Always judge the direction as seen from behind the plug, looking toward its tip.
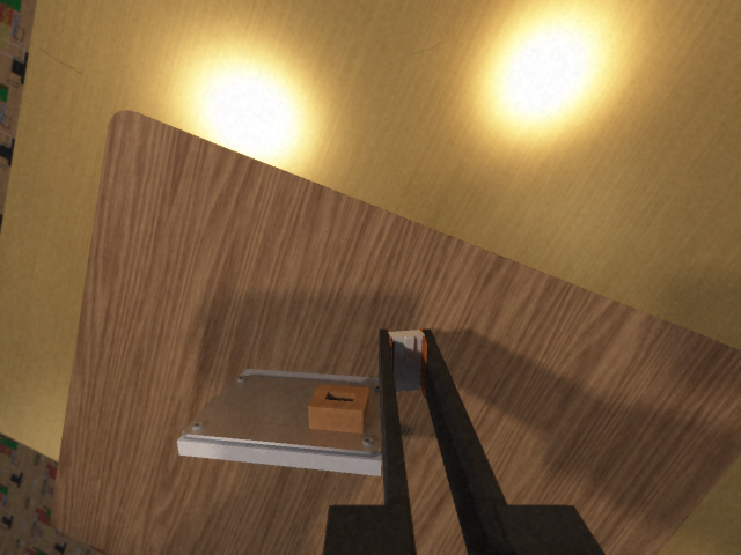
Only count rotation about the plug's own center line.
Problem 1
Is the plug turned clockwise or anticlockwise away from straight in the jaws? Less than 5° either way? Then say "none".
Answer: anticlockwise
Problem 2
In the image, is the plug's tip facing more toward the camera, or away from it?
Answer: away
